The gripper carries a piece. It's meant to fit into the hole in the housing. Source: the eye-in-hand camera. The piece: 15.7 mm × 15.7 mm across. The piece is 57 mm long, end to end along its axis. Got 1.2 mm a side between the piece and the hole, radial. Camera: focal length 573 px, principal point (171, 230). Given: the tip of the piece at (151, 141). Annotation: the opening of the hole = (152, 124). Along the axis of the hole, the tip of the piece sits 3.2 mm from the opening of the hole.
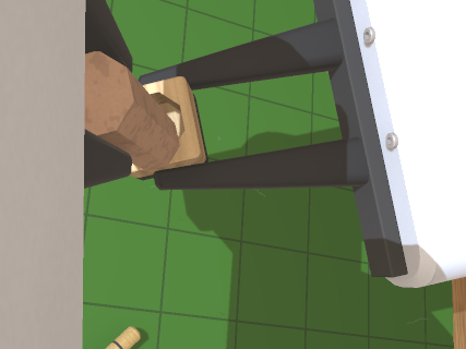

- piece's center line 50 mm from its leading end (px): (101, 102)
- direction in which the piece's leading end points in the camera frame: [0.17, 0.00, 0.99]
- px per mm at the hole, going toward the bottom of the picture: 3.4
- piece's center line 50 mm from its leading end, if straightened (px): (101, 103)
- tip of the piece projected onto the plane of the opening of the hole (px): (153, 143)

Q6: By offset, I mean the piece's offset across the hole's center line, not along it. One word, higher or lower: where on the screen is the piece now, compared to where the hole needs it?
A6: lower

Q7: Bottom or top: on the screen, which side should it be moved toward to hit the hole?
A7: top

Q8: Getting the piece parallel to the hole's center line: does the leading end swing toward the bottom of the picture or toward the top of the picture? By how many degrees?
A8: up, 0.2°
